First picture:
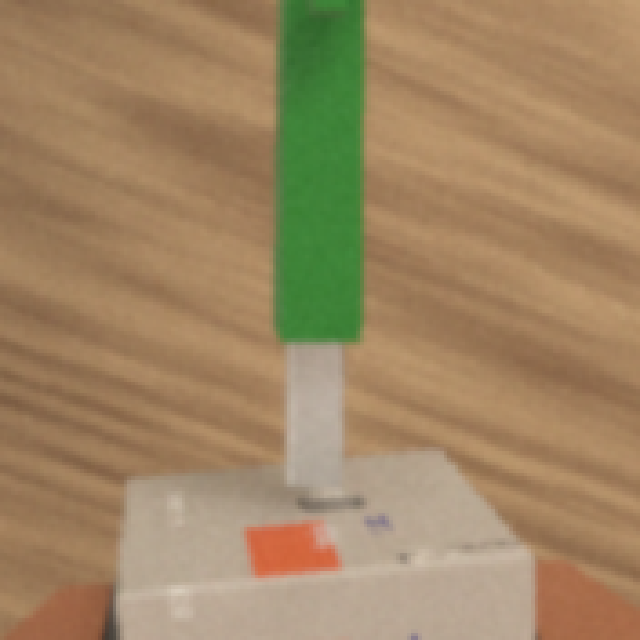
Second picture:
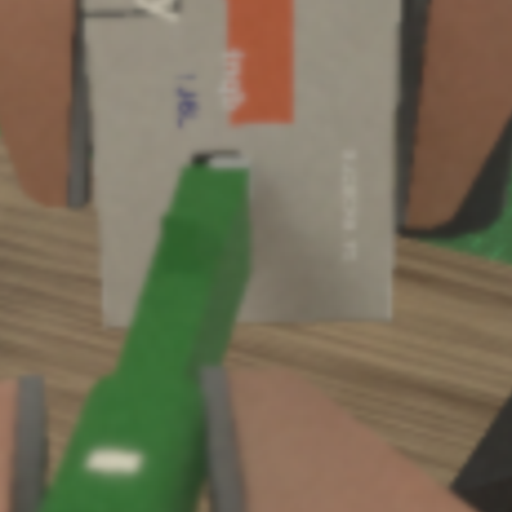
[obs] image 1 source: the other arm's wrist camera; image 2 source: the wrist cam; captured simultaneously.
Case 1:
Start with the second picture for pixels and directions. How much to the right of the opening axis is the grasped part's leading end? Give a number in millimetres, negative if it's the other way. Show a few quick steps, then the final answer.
Tip at (230, 178), opening at (217, 178)
Gap along the axis ≈ 1.7 mm
Pushed straight in, it lands at (231, 172)
Its miss has a component of 13.7 px right
Scale that way ≈ 11.84 px/mm
Offset = 13.7 / 11.84 = 1.2 mm
So: 1.2
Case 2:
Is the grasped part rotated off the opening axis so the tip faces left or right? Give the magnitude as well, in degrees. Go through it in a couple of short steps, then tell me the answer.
Tip at (230, 178)
50 mm back along its center line: (138, 462)
If it were straight, that would be at (213, 452)
The difference has a component of 73.7 px left
At about 16.79 px/mm, that's 73.7 / 16.79 = 4.4 mm
Its tail end leans asin(4.4 / 50) = 5° that way, so its tip points right
So: right, 5 deg
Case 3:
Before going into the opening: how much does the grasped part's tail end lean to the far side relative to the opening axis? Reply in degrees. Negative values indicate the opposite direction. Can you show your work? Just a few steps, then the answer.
Tip at (230, 178)
50 mm back along its center line: (138, 462)
If it were straight, that would be at (213, 452)
The difference has a component of 16.6 px to the far side
At about 14.74 px/mm, that's 16.6 / 14.74 = 1.1 mm
Its tail end leans asin(1.1 / 50) = 1° that way, so its tip points to the near side
So: 1
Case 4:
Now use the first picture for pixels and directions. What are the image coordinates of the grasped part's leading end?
(313, 482)
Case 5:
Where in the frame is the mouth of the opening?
(331, 502)
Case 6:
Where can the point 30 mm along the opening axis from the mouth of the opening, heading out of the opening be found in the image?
(298, 32)
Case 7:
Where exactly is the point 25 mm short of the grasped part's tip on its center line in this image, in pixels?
(318, 91)
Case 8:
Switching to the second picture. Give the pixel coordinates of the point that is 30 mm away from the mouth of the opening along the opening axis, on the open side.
(205, 317)
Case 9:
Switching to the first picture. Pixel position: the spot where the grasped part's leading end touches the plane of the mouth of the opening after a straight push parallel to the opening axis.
(315, 505)
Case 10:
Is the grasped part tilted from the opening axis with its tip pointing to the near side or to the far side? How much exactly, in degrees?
near side, 1 deg
